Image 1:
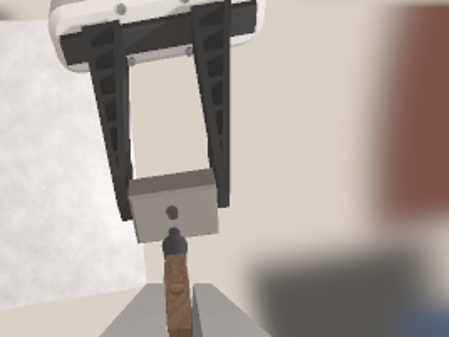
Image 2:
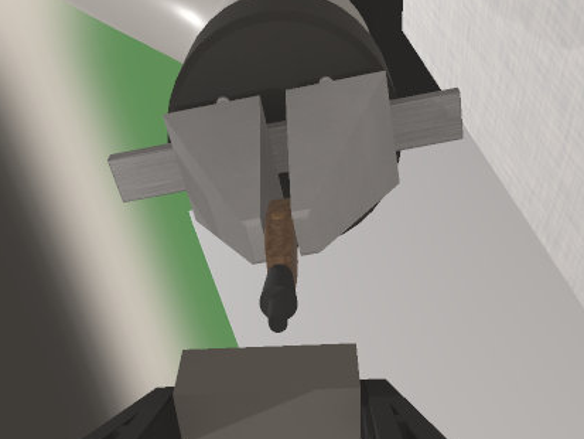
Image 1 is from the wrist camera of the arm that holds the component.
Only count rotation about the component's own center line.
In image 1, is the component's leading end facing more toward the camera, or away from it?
Away
